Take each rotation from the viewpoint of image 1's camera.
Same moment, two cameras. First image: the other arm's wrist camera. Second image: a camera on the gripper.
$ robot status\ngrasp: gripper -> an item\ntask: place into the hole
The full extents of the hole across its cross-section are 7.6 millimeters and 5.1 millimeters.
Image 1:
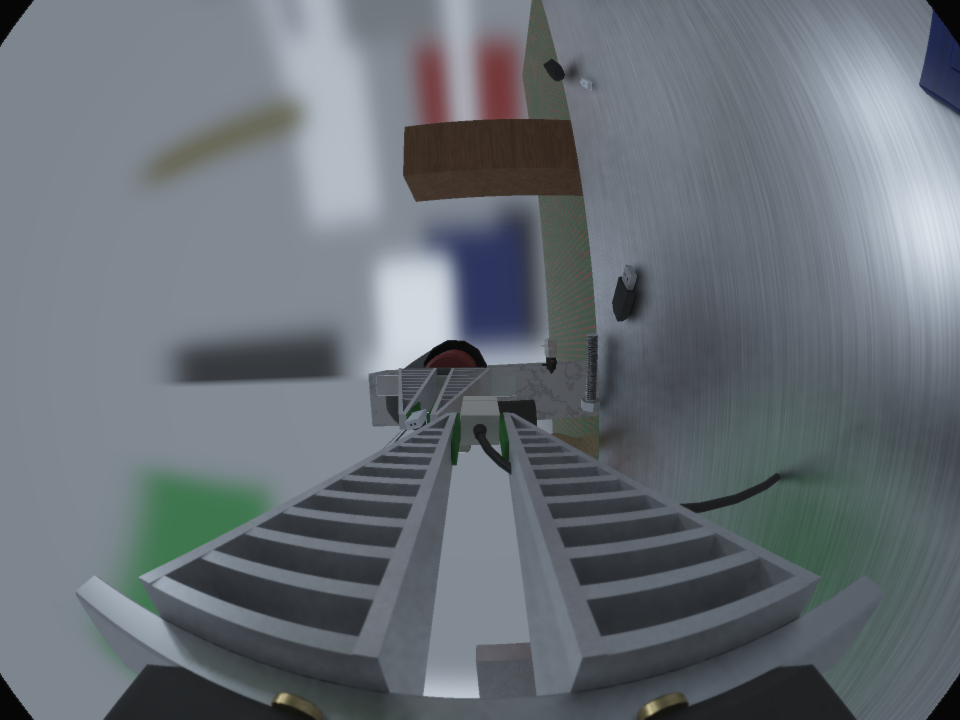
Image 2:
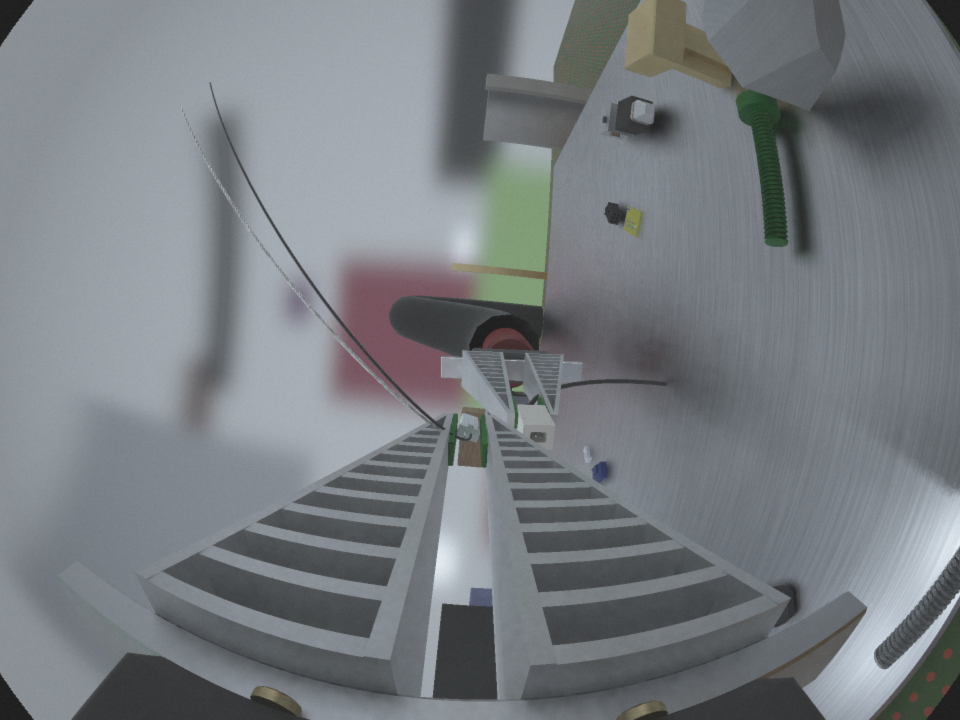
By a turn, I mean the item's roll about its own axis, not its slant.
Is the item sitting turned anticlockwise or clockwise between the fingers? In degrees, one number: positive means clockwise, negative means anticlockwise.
-16
